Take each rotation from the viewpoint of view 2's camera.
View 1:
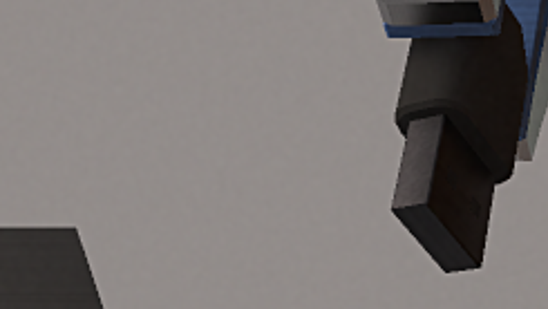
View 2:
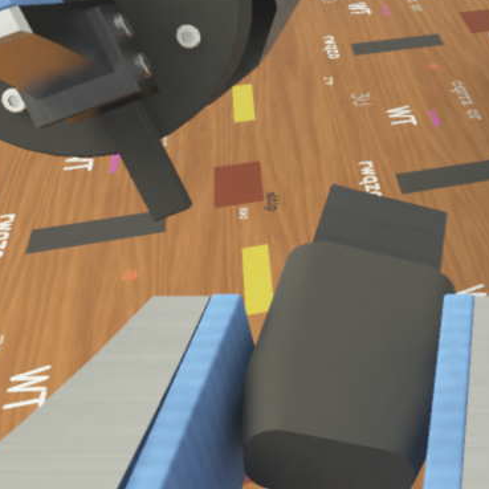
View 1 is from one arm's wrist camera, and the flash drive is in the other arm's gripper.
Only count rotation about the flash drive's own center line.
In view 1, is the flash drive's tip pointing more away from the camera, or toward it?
toward
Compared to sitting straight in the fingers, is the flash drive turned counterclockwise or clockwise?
clockwise
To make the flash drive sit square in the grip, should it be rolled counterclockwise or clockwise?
counterclockwise
